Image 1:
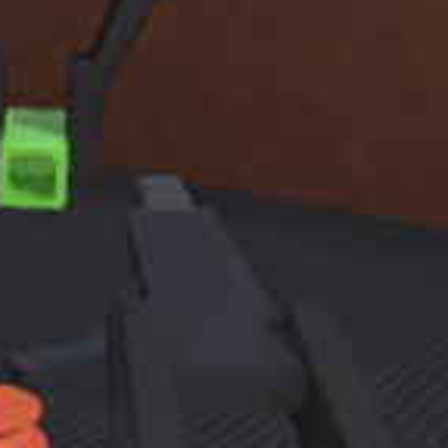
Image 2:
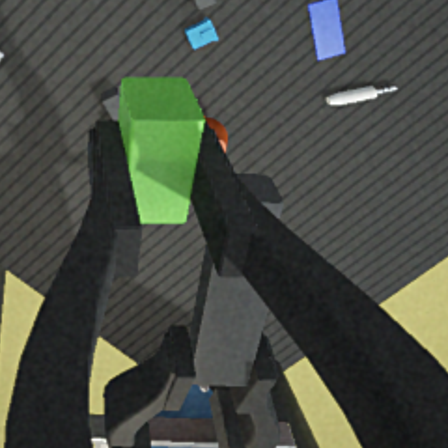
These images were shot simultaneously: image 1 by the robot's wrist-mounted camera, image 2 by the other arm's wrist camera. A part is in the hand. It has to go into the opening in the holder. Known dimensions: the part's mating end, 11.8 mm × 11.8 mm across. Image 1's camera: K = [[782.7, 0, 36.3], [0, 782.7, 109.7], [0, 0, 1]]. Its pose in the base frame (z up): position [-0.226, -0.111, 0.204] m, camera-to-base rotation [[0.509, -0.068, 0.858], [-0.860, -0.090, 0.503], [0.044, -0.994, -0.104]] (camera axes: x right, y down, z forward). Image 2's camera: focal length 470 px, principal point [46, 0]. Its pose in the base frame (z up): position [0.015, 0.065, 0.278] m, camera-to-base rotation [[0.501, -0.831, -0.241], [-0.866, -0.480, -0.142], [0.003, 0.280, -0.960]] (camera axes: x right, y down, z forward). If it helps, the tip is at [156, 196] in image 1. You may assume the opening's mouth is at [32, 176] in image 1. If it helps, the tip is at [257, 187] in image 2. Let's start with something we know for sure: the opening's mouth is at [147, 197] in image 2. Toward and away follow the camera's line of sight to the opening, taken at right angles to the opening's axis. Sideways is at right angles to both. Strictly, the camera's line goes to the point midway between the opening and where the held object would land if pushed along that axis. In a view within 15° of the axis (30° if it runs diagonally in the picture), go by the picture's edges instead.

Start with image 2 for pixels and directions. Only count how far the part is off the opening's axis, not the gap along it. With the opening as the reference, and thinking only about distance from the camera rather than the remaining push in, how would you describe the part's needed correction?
Closer to the camera
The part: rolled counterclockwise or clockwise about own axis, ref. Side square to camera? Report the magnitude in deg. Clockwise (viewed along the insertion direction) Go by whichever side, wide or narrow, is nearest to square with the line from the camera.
Clockwise, 29 deg
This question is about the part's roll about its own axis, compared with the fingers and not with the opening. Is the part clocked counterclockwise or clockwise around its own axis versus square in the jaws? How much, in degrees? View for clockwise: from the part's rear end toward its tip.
0 deg
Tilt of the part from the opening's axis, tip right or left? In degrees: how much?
Left, 1 deg
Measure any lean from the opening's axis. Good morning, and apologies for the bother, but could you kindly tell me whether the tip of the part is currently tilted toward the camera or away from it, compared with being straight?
Away
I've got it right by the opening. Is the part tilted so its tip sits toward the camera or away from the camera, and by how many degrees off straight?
Tip away from the camera, 2°
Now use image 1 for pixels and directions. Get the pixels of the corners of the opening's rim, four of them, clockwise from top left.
[9, 153], [57, 155], [55, 200], [7, 198]
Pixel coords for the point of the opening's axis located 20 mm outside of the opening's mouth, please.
[30, 205]
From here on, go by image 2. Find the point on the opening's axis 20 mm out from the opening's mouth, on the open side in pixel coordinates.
[141, 244]
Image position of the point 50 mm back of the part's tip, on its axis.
[231, 301]
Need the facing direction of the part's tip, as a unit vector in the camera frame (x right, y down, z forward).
[0.00, -0.92, -0.39]
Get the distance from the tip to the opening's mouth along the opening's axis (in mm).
0.4 mm
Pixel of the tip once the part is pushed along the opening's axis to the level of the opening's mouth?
[257, 186]
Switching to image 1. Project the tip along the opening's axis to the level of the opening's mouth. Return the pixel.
[156, 195]
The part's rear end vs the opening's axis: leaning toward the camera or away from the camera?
Toward
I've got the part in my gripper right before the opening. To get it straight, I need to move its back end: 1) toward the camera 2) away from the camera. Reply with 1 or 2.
2
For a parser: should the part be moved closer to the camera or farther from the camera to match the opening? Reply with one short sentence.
It should be moved closer to the camera.
